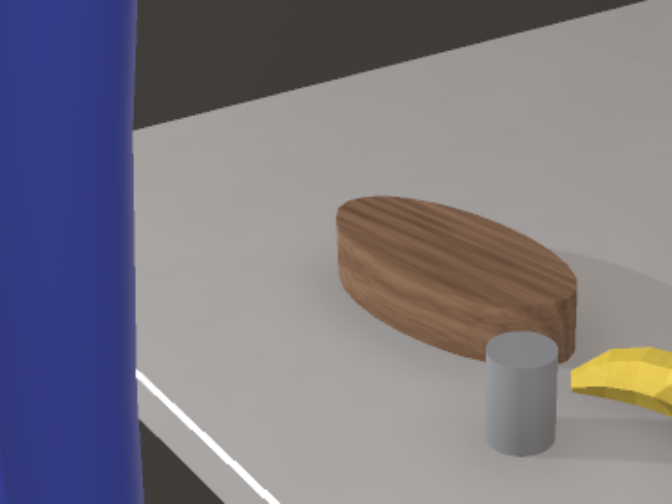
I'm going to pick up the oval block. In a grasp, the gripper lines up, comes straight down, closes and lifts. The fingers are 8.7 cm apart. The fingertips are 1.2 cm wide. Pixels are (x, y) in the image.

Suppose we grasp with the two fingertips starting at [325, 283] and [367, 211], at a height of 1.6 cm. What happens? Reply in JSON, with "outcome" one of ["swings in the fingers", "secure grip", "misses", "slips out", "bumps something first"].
{"outcome": "slips out"}
